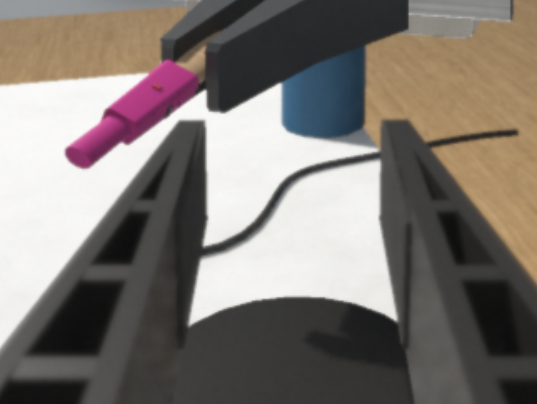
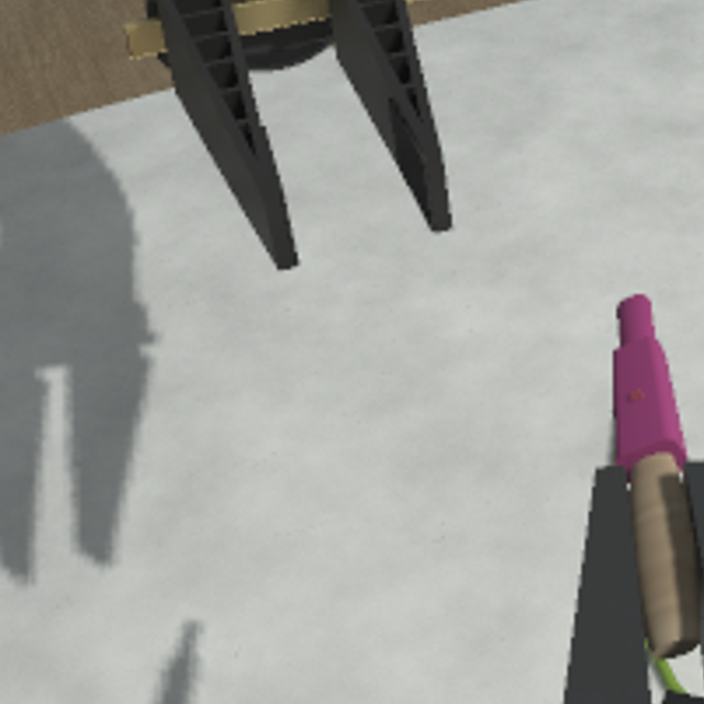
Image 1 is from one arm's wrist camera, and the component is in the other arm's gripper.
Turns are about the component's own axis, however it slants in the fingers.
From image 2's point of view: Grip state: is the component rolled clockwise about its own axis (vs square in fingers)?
No

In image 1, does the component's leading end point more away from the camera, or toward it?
Toward
